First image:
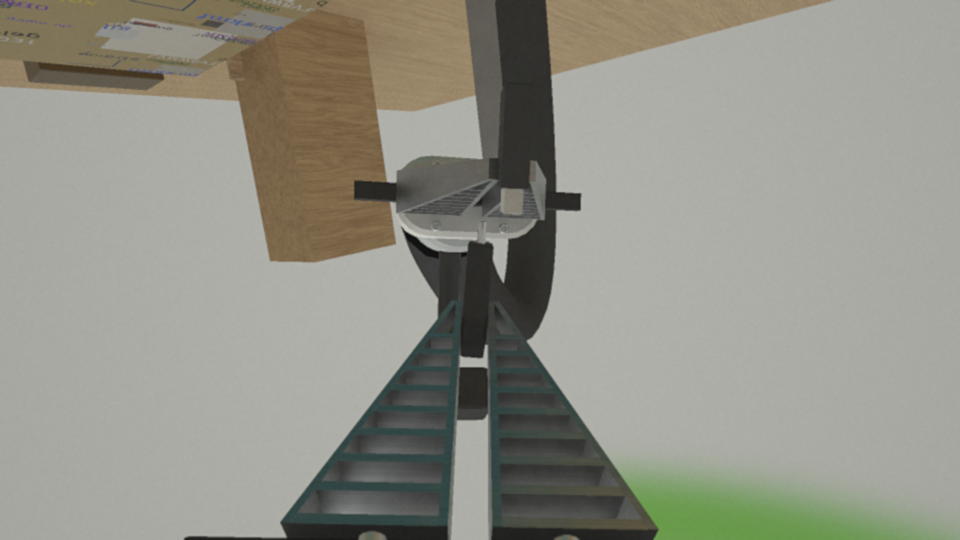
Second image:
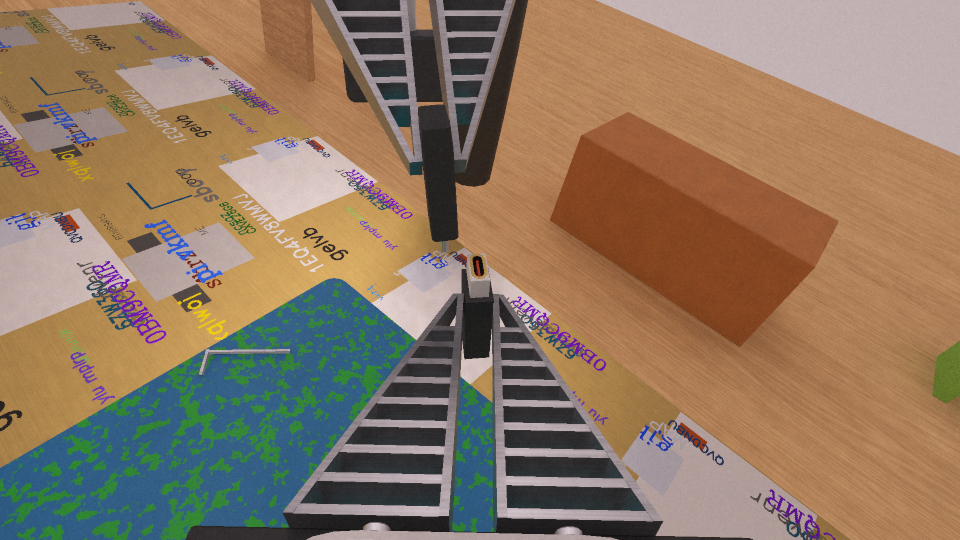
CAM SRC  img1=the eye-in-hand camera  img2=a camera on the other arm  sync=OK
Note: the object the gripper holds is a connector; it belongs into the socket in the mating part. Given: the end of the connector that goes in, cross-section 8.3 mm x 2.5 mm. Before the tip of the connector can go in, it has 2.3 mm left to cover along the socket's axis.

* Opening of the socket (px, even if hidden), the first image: [510, 213]
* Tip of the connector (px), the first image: [482, 220]
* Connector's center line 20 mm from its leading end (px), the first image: [477, 283]
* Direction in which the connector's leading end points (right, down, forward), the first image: [0.08, -0.99, -0.12]
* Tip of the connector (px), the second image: [444, 244]
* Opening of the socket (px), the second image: [478, 266]
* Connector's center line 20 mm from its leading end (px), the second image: [439, 190]
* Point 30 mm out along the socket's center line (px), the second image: [482, 185]
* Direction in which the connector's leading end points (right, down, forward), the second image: [0.01, 0.73, 0.68]
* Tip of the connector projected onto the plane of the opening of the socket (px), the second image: [444, 249]
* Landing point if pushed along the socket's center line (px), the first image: [482, 213]
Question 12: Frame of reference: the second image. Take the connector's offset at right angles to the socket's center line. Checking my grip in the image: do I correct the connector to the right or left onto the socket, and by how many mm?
Right, 10.6 mm
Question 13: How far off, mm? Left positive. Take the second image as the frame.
10.6 mm
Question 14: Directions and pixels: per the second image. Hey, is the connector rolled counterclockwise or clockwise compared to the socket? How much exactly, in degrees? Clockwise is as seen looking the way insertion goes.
3.1° counterclockwise
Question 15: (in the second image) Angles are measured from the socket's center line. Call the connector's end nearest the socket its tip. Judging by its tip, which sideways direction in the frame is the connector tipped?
Right
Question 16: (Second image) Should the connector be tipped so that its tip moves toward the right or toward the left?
Its tip should move toward the left.
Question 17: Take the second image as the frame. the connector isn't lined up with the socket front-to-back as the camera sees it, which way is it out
back, away from the camera
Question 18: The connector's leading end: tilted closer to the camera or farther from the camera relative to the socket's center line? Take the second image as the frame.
Closer
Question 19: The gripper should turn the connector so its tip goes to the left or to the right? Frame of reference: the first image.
So the tip goes to the left.
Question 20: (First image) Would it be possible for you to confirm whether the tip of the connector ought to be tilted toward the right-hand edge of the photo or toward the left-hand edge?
It ought to be tilted toward the left-hand edge.
